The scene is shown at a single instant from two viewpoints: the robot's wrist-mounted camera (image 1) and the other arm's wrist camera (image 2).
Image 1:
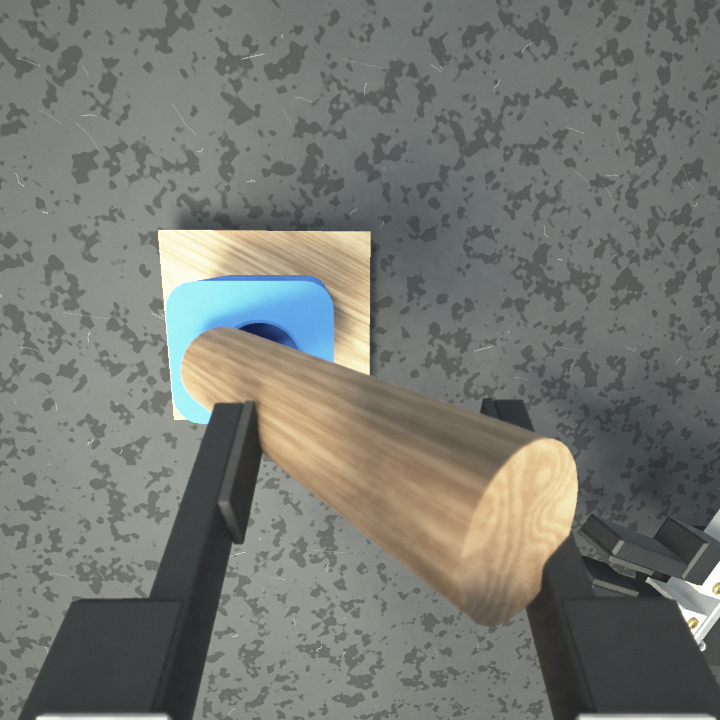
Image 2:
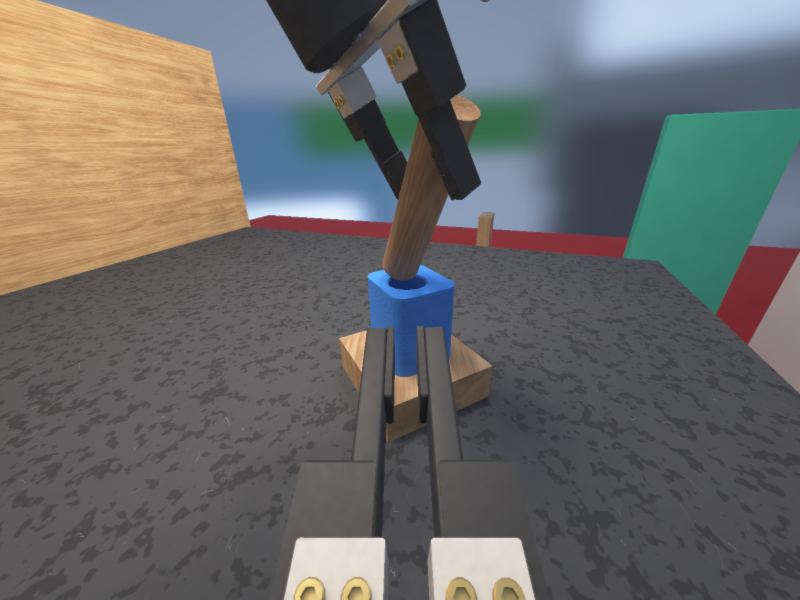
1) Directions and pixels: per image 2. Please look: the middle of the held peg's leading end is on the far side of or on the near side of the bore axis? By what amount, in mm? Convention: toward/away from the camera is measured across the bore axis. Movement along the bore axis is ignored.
Far side, 10.9 mm
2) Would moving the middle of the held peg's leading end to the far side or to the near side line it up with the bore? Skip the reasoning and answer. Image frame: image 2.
Near side
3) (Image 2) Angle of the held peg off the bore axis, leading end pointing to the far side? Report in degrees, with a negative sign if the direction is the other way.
29
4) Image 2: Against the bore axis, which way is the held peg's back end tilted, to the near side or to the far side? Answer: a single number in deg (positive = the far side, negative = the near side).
-29
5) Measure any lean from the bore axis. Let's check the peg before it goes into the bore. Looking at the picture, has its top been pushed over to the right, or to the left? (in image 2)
Right
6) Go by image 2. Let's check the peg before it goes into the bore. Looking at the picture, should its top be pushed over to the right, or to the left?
Left
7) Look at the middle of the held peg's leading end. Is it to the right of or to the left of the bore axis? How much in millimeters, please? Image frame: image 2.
Left, 5.3 mm
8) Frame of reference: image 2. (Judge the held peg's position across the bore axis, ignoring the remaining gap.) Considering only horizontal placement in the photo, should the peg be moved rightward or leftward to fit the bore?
It should be moved rightward.
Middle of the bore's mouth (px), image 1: [260, 362]
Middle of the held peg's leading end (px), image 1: [222, 367]
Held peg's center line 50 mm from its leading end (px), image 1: [291, 404]
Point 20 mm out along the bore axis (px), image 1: [253, 375]
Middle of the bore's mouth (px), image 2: [407, 281]
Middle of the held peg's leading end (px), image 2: [400, 266]
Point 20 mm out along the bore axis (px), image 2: [406, 257]
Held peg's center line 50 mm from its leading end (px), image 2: [415, 218]
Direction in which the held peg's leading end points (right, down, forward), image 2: [-0.21, 0.57, 0.80]
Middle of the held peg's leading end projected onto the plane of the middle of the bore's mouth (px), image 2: [400, 276]
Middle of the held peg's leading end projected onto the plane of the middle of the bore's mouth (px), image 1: [227, 362]
